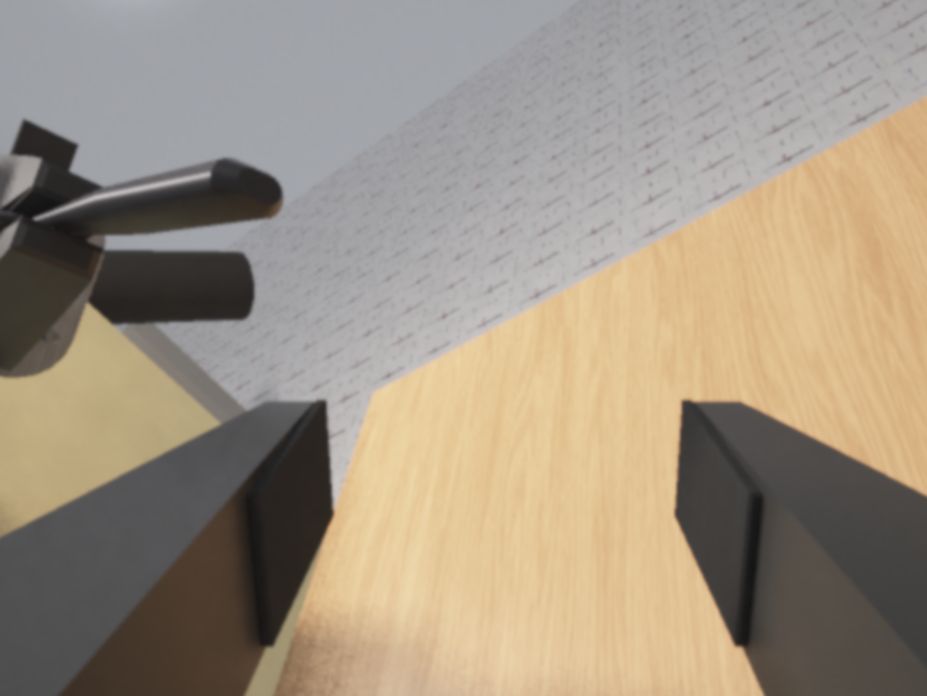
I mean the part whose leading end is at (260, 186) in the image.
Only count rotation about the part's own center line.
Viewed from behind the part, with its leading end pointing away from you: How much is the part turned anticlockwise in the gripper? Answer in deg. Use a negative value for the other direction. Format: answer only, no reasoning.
-5.8
